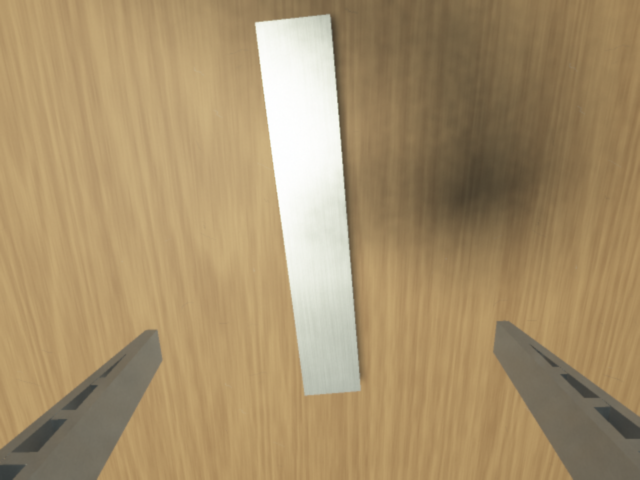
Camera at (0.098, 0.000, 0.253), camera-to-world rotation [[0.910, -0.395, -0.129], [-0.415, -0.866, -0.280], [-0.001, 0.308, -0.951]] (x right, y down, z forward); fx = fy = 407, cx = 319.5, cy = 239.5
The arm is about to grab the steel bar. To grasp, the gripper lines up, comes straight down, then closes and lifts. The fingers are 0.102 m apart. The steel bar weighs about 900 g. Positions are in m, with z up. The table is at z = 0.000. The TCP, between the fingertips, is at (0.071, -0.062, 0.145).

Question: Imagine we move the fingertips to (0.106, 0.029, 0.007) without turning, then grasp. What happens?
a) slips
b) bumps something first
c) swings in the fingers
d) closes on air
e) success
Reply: c

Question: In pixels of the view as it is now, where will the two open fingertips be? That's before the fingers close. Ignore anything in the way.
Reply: (220, 54) and (404, 48)

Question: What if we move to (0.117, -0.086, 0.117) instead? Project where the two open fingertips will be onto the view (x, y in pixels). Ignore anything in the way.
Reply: (325, 311) and (600, 304)

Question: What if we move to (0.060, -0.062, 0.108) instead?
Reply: (171, 302) and (429, 296)

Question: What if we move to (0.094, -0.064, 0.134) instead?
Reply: (234, 305) and (549, 297)
